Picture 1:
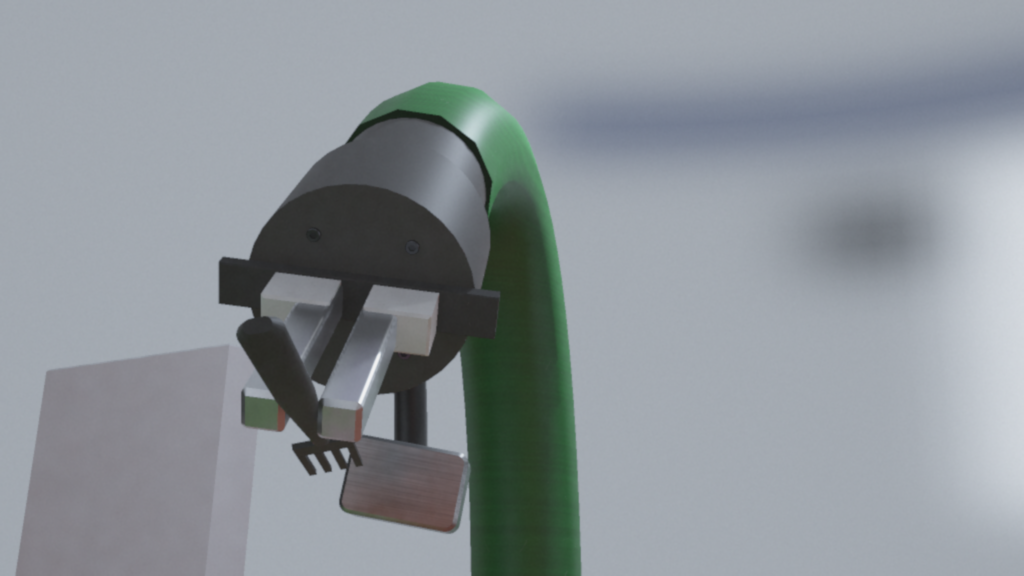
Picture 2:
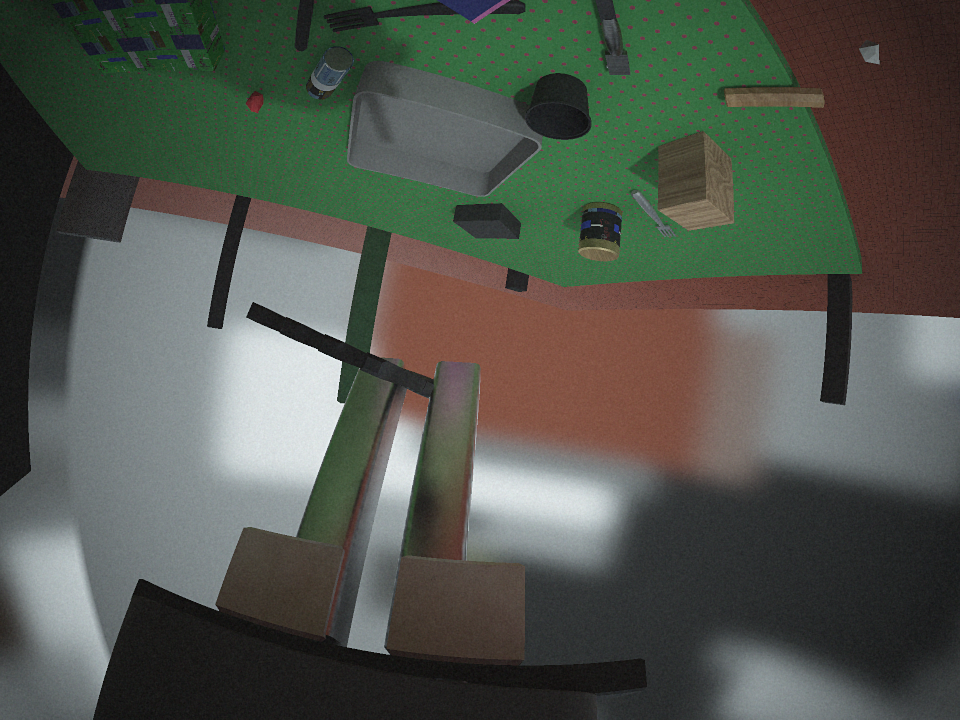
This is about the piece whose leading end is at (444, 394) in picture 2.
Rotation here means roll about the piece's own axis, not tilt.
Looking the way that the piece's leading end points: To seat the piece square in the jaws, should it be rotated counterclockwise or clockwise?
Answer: Counterclockwise

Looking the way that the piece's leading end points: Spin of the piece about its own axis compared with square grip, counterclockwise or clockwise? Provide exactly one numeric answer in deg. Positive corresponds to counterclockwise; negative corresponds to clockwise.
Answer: -18.8

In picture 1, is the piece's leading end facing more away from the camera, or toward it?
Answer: Toward

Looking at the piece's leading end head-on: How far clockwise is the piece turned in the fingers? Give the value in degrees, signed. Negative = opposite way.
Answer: -18.8

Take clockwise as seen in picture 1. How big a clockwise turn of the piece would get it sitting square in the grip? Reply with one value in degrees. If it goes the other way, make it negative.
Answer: +18.8
